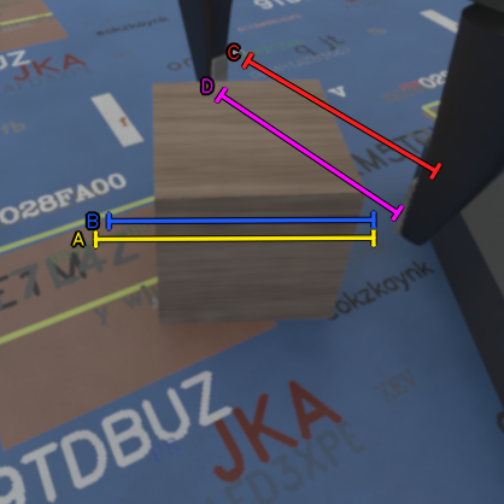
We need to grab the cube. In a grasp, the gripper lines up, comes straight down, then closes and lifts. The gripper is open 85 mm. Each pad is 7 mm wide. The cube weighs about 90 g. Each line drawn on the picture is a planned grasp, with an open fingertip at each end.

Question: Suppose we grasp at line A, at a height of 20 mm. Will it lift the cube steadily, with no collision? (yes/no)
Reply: yes
